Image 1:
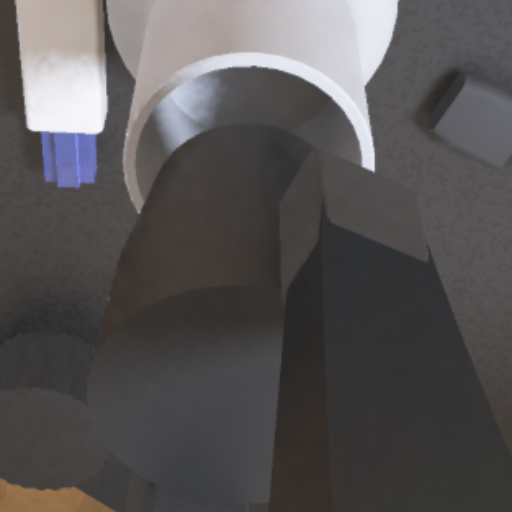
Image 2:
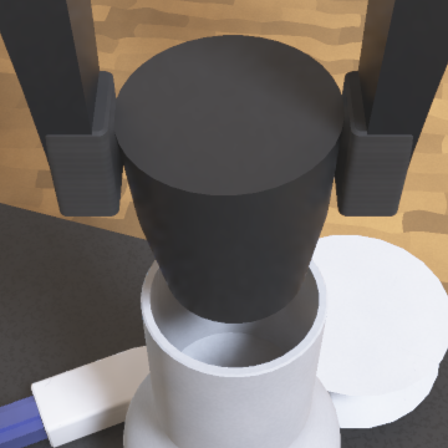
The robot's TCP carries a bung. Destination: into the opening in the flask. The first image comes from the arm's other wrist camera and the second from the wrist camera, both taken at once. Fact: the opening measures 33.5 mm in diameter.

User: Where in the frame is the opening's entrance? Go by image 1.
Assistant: (248, 170)
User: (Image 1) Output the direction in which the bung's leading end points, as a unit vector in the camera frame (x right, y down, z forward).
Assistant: [0.01, -0.65, 0.76]
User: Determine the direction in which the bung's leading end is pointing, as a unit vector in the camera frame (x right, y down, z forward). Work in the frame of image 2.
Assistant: [0.04, 0.57, 0.82]
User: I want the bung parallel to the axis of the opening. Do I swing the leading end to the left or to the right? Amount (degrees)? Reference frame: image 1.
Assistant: 0°
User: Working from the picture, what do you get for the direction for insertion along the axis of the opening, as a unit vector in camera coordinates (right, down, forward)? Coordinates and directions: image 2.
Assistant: [0.00, 0.58, 0.81]
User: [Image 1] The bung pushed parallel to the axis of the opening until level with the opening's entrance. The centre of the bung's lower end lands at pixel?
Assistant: (248, 170)
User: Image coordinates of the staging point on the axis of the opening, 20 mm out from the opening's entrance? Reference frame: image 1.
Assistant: (247, 249)
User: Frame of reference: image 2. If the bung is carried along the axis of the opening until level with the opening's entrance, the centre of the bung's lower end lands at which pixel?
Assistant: (234, 294)
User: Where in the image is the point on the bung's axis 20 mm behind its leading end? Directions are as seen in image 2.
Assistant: (231, 192)
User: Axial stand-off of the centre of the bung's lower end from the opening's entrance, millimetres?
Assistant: 10 mm
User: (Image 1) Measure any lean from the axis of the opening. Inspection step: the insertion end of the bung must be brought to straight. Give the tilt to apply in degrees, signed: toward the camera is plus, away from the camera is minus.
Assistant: -2°
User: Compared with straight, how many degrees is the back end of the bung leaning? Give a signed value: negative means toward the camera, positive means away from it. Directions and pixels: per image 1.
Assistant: +2°
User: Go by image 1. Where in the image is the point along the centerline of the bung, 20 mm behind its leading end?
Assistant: (244, 297)
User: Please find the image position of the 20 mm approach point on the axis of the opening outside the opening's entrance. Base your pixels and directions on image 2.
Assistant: (235, 229)
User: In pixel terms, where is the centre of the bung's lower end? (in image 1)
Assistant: (247, 206)
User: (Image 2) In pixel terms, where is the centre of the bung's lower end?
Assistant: (235, 264)
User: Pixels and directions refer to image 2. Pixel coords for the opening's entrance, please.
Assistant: (234, 295)
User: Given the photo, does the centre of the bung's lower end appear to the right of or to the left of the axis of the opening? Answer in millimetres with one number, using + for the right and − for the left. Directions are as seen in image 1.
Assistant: 0
